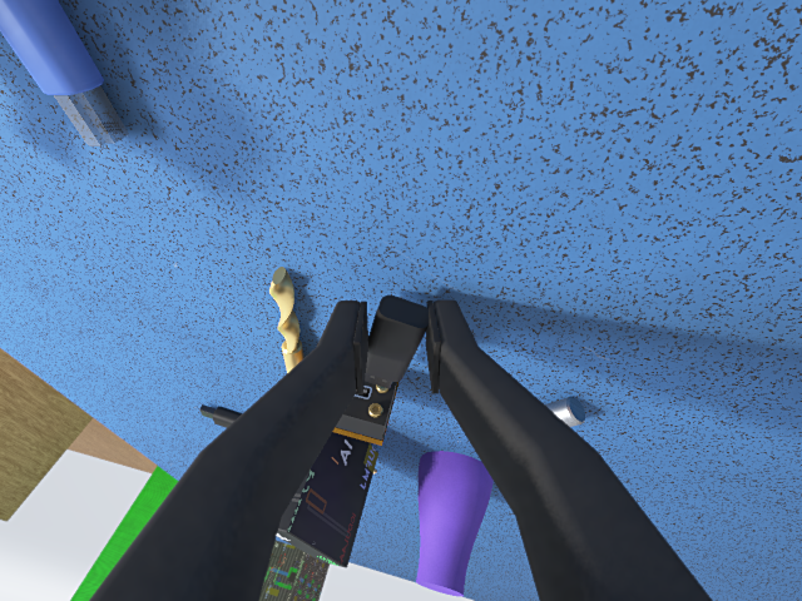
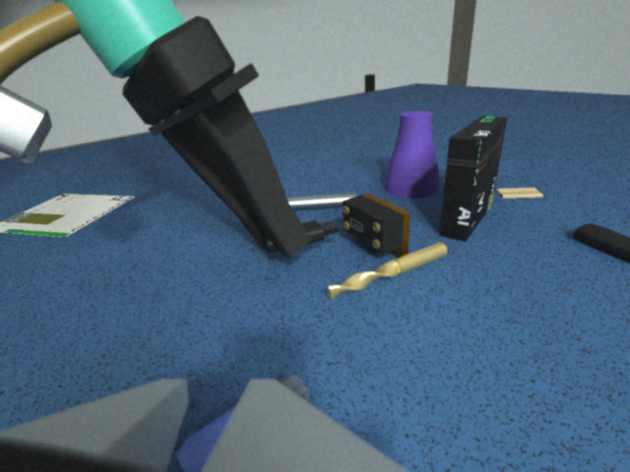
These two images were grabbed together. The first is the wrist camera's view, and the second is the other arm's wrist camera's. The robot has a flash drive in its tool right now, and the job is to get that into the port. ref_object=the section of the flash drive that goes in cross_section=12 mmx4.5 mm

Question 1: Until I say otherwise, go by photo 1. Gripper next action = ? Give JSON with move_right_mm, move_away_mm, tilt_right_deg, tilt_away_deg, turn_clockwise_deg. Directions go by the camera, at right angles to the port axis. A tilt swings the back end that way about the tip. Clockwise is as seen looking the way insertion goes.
{"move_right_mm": -9.1, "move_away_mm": 1.3, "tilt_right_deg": -8, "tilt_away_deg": 2, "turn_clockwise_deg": 0}
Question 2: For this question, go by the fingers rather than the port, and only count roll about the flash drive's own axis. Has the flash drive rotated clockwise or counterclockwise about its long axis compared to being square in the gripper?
clockwise
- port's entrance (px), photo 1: (356,389)
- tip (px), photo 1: (377,380)
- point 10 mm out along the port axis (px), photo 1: (356,378)
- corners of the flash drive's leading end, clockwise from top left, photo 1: (365,371), (391,380), (389,389), (362,380)
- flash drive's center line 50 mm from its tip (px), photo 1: (404,312)
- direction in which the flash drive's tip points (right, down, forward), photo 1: [-0.21, 0.61, 0.76]
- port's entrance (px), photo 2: (356,225)
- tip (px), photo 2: (335,226)
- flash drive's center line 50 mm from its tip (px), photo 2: (266,242)
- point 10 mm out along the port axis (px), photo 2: (344,229)
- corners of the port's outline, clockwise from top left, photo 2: (351,218), (361,225), (361,231), (351,225)
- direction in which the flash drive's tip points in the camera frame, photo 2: [0.93, -0.23, 0.30]
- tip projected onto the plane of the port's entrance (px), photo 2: (348,221)
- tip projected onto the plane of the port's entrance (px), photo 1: (376,393)
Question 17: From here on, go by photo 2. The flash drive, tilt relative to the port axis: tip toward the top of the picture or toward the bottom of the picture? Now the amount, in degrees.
down, 4°
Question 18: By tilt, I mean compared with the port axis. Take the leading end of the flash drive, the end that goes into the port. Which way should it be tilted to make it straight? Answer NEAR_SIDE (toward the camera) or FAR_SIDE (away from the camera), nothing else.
FAR_SIDE
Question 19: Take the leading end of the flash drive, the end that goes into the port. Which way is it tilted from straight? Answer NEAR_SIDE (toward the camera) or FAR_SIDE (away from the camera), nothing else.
NEAR_SIDE
